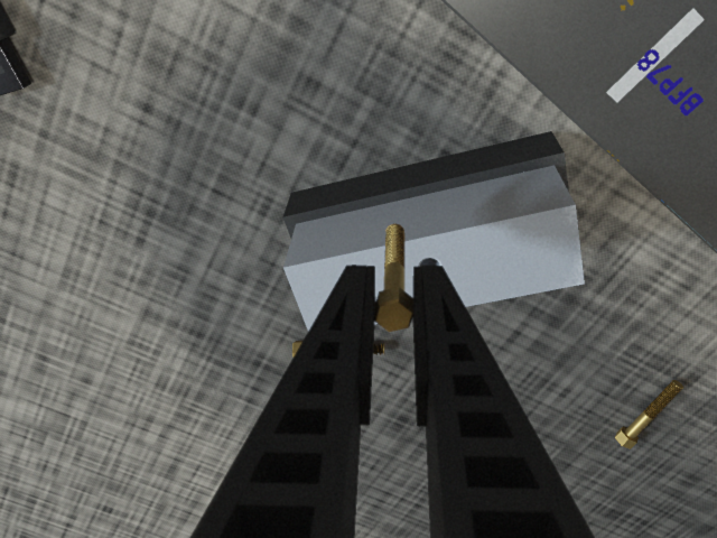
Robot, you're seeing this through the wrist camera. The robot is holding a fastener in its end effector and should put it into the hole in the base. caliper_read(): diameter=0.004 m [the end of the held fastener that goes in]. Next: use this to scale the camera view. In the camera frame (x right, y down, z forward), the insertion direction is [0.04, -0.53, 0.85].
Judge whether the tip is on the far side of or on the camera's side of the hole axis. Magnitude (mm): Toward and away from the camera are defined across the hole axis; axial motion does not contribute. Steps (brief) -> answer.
Tip at x=395, y=231, hole at x=430, y=267
Gap along the axis ≈ 11.0 mm
Pushed straight in, it lands at x=395, y=208
Its miss has a component of 61.2 px towards the camera
Scale that way ≈ 3.88 px/mm
Offset = 61.2 / 3.88 = 15.8 mm
Answer: 15.8 mm to the camera's side
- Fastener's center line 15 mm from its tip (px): x=394, y=270
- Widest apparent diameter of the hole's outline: 20 px
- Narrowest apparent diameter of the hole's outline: 17 px
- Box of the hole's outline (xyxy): [419, 259, 440, 276]
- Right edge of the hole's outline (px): x=440, y=267
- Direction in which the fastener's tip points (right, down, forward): [0.05, -0.54, 0.84]
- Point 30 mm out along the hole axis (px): x=436, y=348
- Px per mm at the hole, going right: 4.3
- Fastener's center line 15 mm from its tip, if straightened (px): x=395, y=269
